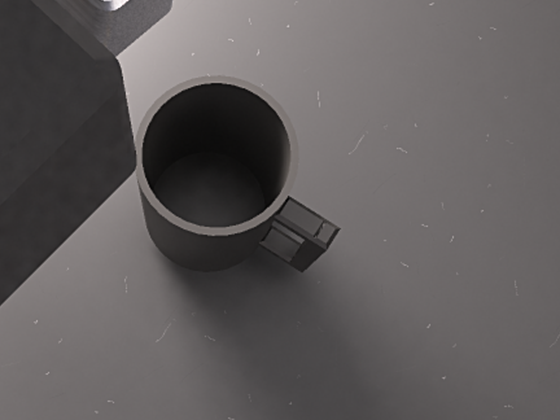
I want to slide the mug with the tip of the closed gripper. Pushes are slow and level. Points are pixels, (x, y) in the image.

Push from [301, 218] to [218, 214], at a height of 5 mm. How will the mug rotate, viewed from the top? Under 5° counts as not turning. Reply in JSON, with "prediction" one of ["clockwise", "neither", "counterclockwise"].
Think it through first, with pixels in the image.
In the image, it goes mostly left.
The center of mass is at [221, 195]. Projected to the push's height, it's at [217, 213].
The push's line passes through the center of mass.
Pushing left, through the center of mass, slides it with almost no turn.
Answer: {"prediction": "neither"}
